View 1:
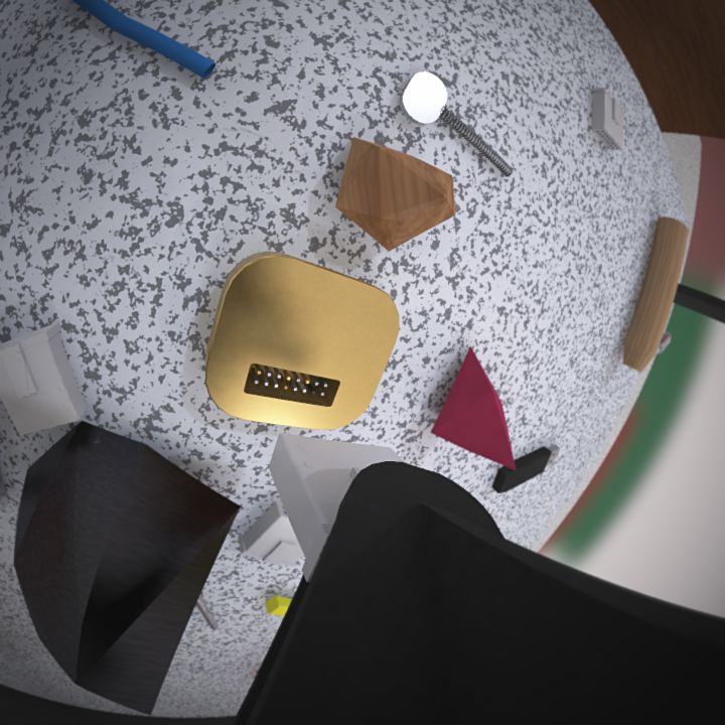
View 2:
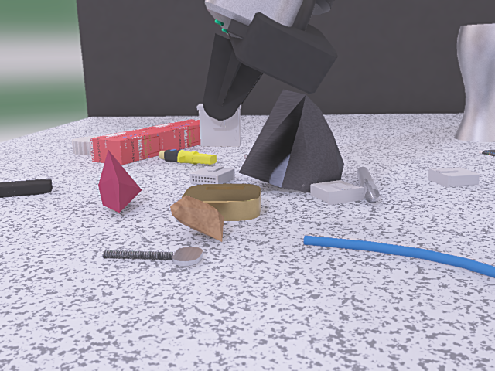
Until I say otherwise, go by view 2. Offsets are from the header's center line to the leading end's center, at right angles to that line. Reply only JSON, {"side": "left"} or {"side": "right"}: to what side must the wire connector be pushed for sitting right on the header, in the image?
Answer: {"side": "right"}

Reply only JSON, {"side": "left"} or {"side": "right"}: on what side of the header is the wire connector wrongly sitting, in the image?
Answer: {"side": "left"}

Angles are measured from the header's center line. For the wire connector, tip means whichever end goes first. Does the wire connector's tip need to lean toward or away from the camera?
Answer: It needs to lean toward the camera.

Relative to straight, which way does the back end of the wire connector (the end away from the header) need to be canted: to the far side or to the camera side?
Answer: Far side

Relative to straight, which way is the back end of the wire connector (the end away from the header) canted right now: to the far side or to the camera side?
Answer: Camera side

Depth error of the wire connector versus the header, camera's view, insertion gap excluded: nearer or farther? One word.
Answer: farther

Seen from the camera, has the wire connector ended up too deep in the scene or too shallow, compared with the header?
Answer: Too deep

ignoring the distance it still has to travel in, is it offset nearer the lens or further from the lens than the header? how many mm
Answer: further from the lens, 1.5 mm
